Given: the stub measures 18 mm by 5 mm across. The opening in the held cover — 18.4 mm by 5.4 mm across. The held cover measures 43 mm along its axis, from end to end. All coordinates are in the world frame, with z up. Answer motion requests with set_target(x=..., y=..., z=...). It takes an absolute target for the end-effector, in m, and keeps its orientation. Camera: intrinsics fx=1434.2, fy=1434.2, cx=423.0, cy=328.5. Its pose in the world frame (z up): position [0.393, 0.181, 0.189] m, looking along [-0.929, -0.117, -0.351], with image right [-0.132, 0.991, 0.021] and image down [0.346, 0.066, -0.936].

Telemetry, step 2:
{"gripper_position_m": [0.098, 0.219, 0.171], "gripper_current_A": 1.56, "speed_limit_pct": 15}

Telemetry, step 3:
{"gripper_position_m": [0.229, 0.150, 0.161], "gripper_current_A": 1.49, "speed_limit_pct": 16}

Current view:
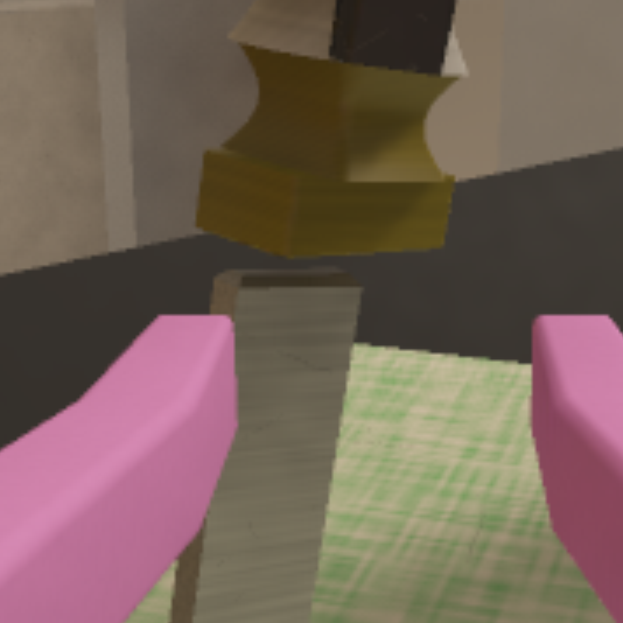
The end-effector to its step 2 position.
set_target(x=0.098, y=0.219, z=0.171)
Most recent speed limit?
16%
